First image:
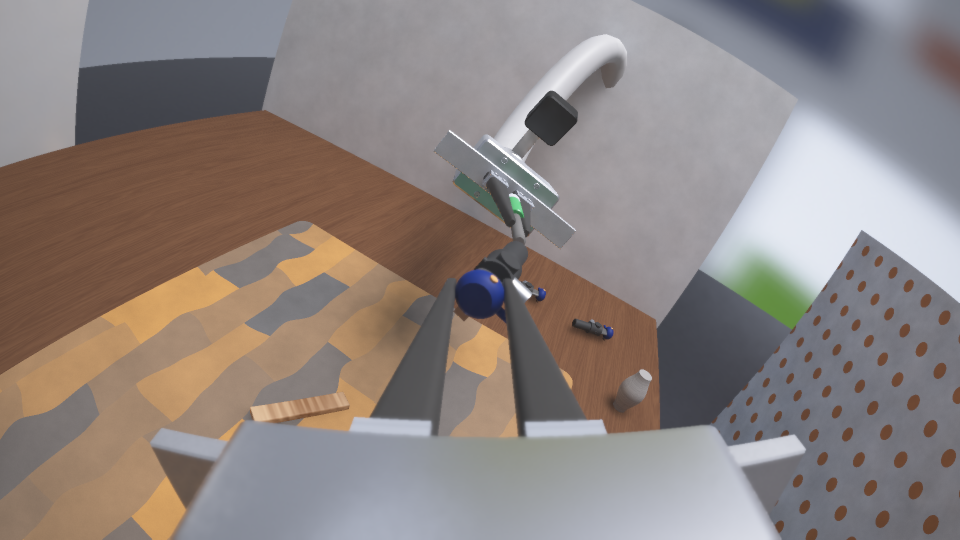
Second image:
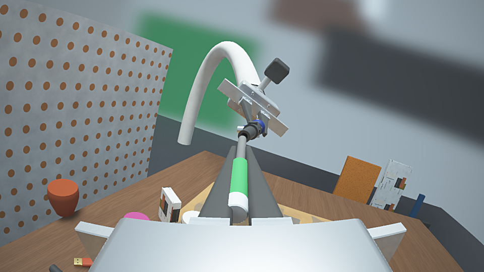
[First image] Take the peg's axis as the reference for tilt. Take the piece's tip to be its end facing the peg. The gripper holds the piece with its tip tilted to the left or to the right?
The tip is tilted to the right.

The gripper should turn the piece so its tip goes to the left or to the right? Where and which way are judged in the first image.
So the tip goes to the left.

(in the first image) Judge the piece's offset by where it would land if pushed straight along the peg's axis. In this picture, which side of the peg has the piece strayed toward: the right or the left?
It has strayed toward the left.

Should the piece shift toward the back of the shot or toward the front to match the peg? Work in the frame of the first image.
Toward the front

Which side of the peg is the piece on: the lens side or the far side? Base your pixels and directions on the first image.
the far side

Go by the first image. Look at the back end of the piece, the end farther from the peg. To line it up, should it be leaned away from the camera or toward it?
Away
